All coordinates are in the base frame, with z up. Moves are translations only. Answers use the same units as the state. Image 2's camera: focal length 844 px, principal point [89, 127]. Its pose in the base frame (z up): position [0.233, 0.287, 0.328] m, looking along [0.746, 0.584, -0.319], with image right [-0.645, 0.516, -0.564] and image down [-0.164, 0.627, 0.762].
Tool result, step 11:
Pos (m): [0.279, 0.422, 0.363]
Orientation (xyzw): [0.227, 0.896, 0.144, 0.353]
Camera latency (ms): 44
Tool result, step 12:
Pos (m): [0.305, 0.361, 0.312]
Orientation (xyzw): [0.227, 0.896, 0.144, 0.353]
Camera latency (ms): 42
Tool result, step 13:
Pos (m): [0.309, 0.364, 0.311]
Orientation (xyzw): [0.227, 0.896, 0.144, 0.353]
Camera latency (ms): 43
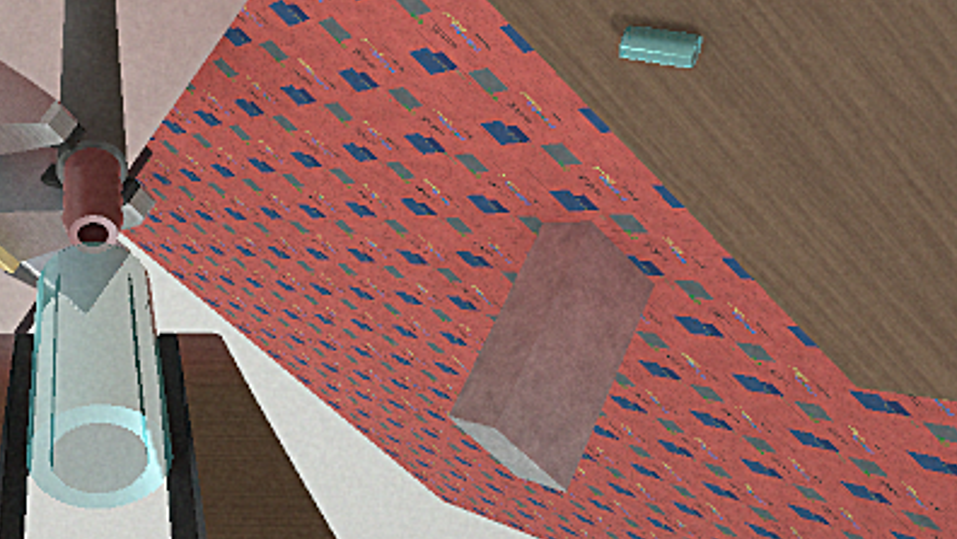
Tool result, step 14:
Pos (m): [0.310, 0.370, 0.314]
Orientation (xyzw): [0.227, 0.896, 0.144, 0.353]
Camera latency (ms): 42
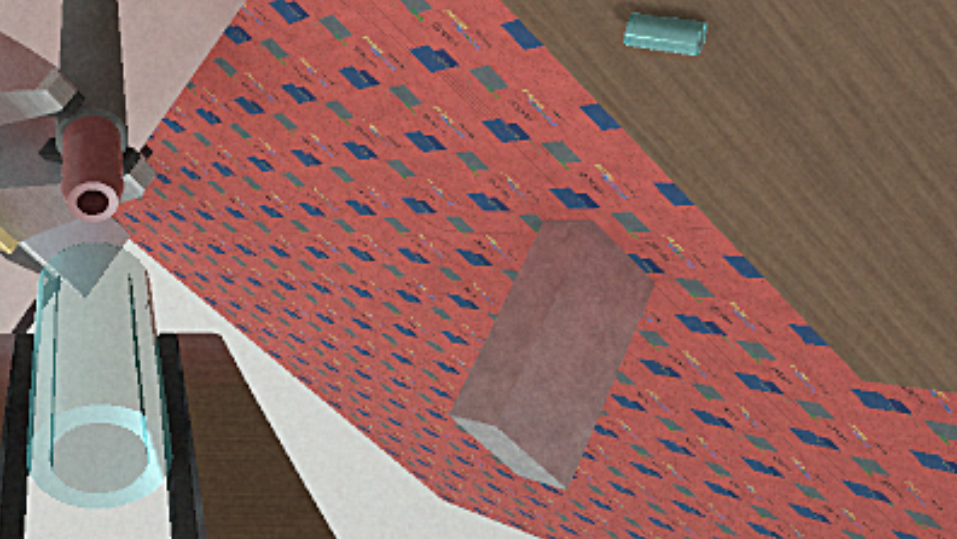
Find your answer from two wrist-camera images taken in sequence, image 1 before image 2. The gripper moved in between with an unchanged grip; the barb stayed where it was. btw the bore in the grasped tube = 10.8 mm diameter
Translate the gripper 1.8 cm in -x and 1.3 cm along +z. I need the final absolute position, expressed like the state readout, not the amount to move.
[0.292, 0.370, 0.327]
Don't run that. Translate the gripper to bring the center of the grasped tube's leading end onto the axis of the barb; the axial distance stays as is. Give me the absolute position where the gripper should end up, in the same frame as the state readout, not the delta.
[0.310, 0.370, 0.314]
